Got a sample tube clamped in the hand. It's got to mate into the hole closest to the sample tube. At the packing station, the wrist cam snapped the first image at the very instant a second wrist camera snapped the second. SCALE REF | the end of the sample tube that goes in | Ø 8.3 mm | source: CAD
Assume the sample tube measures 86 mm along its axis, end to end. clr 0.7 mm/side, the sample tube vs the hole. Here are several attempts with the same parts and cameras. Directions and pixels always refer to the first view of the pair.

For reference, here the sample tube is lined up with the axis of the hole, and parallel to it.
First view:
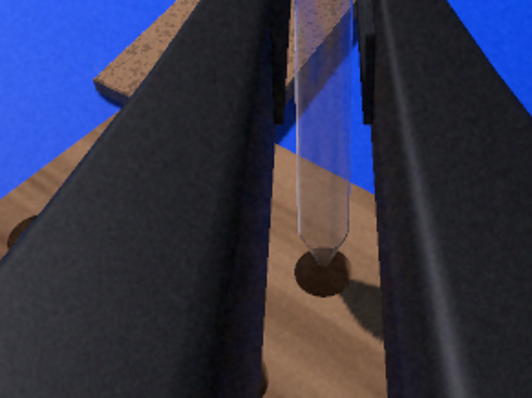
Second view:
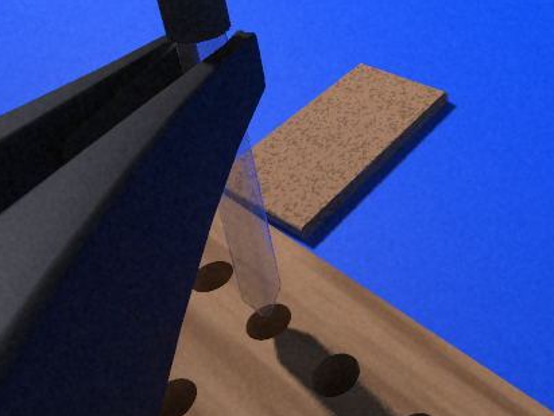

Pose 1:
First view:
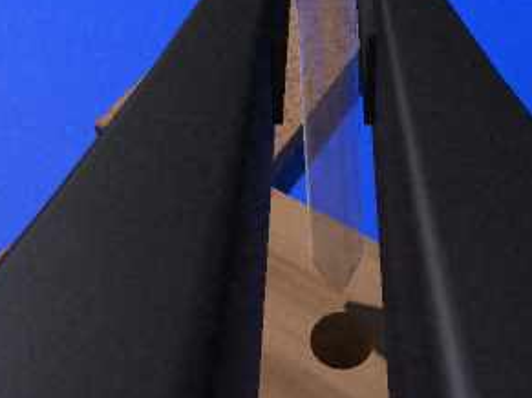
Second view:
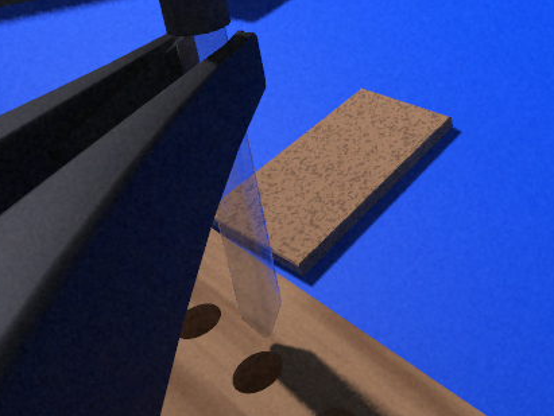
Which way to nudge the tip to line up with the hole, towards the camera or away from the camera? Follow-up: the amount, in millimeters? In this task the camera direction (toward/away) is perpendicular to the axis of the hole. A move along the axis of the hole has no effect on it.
7.2 mm towards
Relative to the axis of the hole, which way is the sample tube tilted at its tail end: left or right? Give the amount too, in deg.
1 degree left
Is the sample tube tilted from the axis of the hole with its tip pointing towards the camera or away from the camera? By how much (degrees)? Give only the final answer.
3 degrees towards
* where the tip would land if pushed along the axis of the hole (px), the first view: (338, 298)
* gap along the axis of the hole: 2.2 mm
